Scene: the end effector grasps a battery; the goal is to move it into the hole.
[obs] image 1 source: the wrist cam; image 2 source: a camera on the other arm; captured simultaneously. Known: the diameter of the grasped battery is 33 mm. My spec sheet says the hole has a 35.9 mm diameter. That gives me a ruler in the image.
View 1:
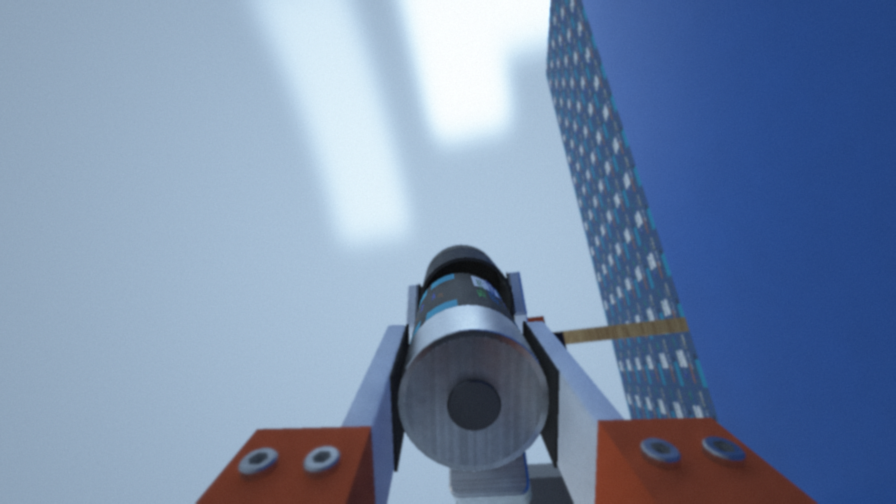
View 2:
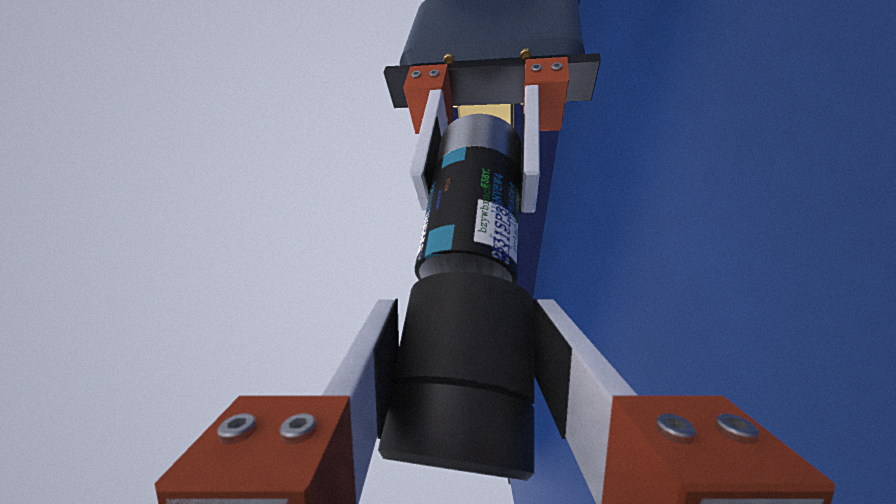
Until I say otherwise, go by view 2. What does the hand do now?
Move the battery 2.8 mm right and 1.8 mm farther from the camera. Then slide it straight in.
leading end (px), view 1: x=461, y=314
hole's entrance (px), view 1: x=466, y=304
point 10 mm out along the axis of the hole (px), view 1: x=468, y=311
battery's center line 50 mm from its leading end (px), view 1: x=470, y=378
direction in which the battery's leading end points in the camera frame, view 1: [-0.01, -0.13, 0.99]
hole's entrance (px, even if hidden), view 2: x=471, y=302
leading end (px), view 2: x=464, y=278
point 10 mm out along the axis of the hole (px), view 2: x=474, y=274
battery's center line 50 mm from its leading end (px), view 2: x=478, y=166
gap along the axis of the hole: 7.0 mm
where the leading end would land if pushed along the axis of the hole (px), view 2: x=462, y=298
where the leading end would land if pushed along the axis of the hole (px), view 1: x=460, y=309
